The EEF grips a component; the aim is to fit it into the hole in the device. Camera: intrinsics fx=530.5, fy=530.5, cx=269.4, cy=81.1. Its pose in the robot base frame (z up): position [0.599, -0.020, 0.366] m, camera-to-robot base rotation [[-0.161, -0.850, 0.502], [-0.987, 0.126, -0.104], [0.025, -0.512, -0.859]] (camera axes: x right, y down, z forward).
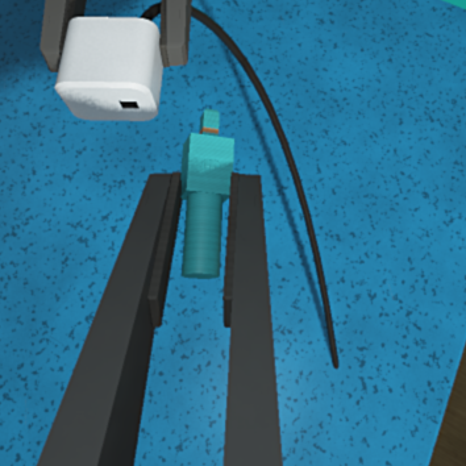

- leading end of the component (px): (210,111)
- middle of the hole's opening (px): (129,104)
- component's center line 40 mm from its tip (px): (202,245)
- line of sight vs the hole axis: 65.2°
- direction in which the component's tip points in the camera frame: [0.00, -0.88, 0.47]
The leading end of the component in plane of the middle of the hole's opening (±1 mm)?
no
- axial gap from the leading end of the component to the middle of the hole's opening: 4.8 mm
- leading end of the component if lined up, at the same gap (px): (127,118)
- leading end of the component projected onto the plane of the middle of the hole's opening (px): (210,97)
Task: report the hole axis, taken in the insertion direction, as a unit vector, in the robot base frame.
[0.99, -0.16, 0.04]
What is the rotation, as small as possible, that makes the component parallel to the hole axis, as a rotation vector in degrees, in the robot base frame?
[0, 0, 0]
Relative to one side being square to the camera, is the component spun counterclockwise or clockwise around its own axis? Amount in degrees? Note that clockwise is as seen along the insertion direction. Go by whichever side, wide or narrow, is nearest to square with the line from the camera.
Hard to tell from this view: probably between 49.0° clockwise and 9.0° clockwise. A closer look or another angle would help.
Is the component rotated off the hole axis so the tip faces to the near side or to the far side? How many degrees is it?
0.0°
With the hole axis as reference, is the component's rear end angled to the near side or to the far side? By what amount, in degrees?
0.0°
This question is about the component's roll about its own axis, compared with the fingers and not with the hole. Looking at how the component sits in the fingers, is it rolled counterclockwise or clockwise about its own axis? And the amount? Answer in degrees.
Can't tell exactly from this view: somewhere between 44.0° clockwise and 4.0° clockwise. I'd look again from closer, or from another side.
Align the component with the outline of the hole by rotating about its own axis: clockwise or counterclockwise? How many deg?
Can't tell exactly from this view: probably between 1.0° counterclockwise and 40.0° counterclockwise. I'd look again from closer, or from another side.
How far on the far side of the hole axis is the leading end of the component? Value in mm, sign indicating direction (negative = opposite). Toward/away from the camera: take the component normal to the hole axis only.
-10.5
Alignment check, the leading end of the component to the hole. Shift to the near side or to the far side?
far side
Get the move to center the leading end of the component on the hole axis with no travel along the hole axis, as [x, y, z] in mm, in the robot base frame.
[4.5, 26.0, -5.8]
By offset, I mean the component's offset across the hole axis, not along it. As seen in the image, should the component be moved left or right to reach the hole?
Left
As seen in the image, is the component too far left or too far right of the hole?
Too far right
